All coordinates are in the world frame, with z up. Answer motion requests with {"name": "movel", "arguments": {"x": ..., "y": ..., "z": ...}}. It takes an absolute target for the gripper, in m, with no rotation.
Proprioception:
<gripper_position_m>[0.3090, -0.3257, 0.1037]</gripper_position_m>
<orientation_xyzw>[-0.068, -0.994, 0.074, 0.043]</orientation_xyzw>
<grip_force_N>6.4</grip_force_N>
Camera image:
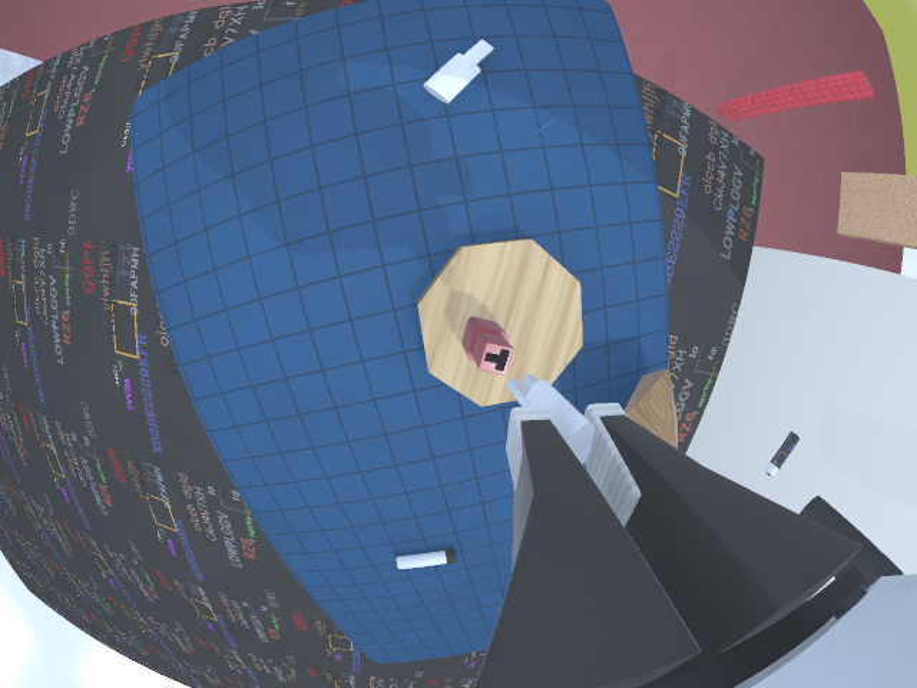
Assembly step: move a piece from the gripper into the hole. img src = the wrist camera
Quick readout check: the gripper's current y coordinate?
-0.3257 m
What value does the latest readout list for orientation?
[-0.068, -0.994, 0.074, 0.043]
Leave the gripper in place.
{"name": "movel", "arguments": {"x": 0.3090, "y": -0.3257, "z": 0.1037}}
